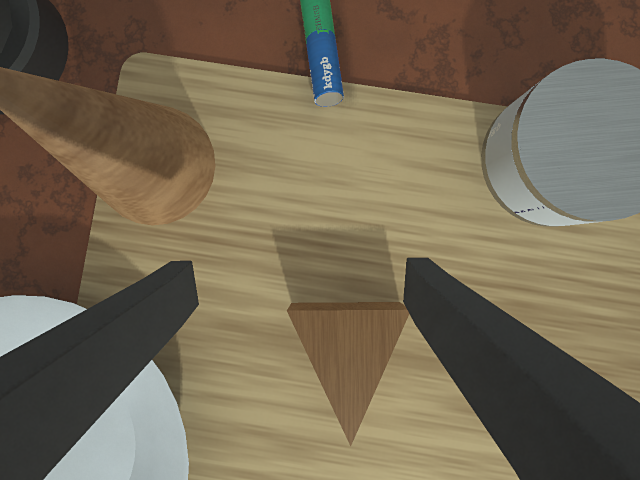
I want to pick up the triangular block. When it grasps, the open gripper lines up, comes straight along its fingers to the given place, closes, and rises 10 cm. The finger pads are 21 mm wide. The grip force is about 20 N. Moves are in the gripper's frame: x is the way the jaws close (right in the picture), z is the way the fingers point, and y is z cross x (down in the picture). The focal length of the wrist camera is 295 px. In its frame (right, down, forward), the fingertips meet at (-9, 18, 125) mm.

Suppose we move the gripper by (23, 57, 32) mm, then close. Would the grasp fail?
No

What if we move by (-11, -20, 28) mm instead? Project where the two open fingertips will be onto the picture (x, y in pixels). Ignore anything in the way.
(190, 221) and (369, 219)

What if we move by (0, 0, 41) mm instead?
(225, 250) and (384, 248)

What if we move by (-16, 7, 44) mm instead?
(200, 260) and (355, 257)

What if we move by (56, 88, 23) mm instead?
(326, 399) and (478, 397)

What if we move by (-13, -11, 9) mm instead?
(171, 253) and (371, 250)

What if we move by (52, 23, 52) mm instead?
(319, 278) and (464, 276)

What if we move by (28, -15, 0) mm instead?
(258, 248) and (476, 245)

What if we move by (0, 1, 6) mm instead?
(201, 278) and (400, 276)
